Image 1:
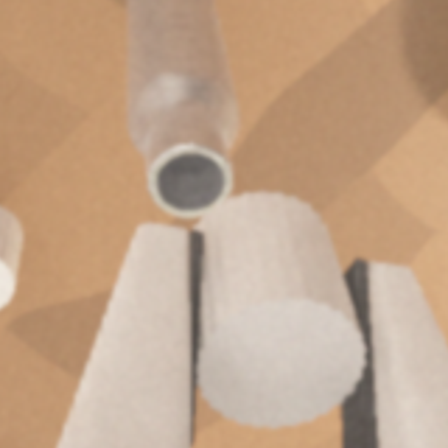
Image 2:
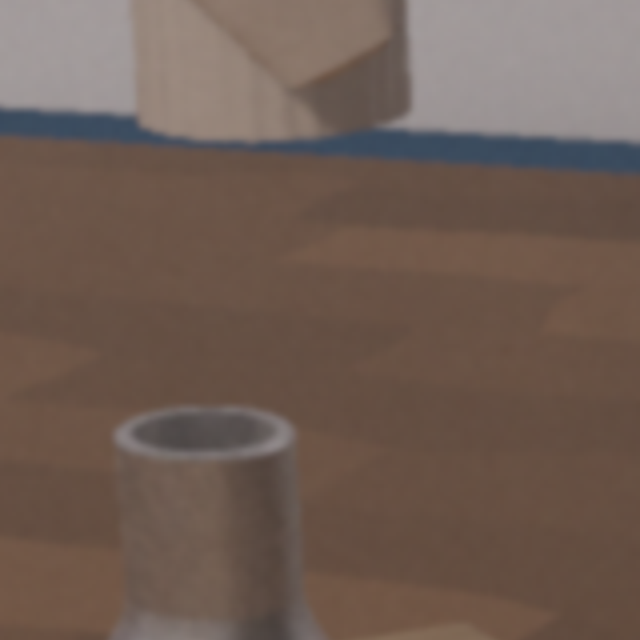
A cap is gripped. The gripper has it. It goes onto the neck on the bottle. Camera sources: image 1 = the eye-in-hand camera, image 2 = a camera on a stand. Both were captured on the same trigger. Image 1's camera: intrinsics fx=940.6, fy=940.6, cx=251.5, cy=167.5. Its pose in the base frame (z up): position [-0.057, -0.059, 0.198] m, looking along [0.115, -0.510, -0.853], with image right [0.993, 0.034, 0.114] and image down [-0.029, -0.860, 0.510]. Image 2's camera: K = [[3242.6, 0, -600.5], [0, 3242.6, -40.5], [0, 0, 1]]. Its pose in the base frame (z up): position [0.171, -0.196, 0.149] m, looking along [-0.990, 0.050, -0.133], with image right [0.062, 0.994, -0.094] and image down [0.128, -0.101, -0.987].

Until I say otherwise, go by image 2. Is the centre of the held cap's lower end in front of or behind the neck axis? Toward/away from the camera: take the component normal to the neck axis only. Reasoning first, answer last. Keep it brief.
Image 2: leading end at (273, 113), neck at (203, 431)
Image 1: leading end at (258, 253), neck at (190, 182)
Let g be the gap along the axis, d the offset away from image 2's camera, and s the offset to the right in image 2
s ≈ 6.0 mm
In image 2 it looks 21.3 mm out along the axis: 0.96 g + 0.29 d = 21.3
In image 1 it looks 7.3 mm across the axis (right is positive): -0.92 d + 0.38 s = 7.3
Solving: g = 23.8 mm, d = -5.5 mm
So: In front
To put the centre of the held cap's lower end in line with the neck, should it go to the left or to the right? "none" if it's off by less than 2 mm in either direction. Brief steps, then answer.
Leading end at (273, 113), neck at (203, 431)
Gap along the axis ≈ 23.9 mm
Pushed straight on, it lands at (293, 452)
Its miss has a component of 88.6 px to the right
Scale that way ≈ 14.73 px/mm
Offset = 88.6 / 14.73 = 6.0 mm
So: Left
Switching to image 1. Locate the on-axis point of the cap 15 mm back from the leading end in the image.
(274, 333)
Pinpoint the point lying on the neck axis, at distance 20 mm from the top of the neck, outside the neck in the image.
(199, 264)
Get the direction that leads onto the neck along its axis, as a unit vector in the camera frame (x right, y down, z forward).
[-0.11, -0.51, 0.85]
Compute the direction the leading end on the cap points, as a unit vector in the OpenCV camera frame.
[-0.11, -0.51, 0.85]
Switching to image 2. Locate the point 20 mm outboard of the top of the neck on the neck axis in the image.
(186, 156)
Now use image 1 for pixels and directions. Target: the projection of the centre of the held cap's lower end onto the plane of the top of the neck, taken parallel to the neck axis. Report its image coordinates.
(238, 156)
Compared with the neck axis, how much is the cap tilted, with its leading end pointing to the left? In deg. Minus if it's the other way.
0
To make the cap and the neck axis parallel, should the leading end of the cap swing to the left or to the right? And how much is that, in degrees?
0°
